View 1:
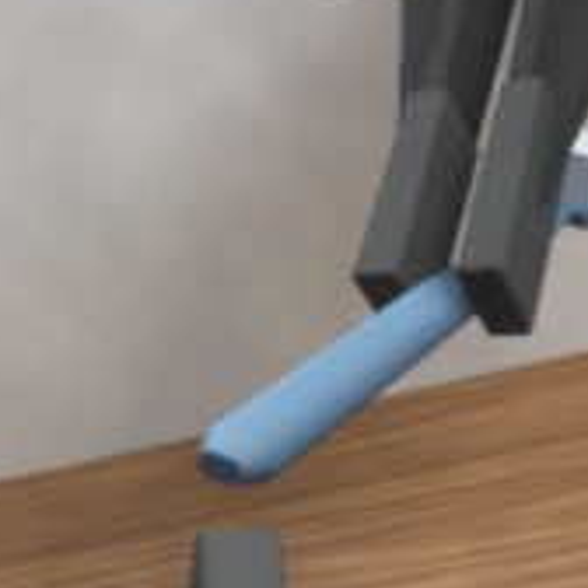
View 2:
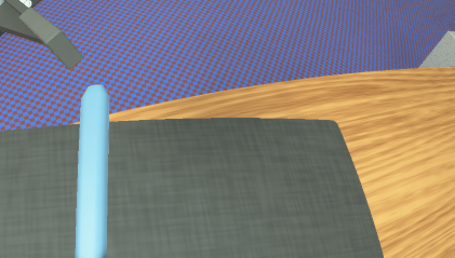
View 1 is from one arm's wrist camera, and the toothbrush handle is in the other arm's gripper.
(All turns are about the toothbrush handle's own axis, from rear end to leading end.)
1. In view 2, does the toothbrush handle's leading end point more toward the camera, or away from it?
away

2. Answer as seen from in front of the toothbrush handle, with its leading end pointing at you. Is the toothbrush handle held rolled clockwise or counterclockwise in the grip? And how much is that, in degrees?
17.5° clockwise

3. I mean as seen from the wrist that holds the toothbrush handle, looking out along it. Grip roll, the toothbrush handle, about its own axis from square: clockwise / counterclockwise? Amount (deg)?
17.5° counterclockwise
